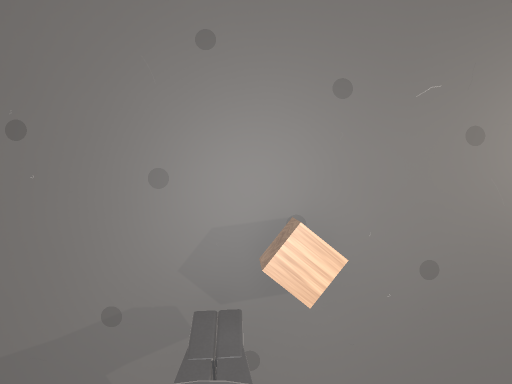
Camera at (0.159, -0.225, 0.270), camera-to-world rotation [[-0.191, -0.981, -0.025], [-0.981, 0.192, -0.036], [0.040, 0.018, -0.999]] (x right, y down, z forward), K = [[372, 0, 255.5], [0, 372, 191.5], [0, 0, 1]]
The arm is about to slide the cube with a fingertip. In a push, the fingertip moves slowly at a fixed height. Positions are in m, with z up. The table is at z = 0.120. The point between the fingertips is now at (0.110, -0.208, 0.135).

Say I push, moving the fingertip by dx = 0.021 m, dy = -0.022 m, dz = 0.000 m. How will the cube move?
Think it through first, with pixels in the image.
The push goes from (218, 324) to (267, 257).
In the image, it goes mostly up.
The center of mass is at (300, 259).
The push's line passes left of the center of mass.
Pushing up, left of the center of mass, turns it clockwise.
Answer: It slides, and turns clockwise by about 40° (seen from above).

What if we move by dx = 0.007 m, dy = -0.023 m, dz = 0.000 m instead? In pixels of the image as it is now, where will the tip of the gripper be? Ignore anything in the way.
(276, 292)
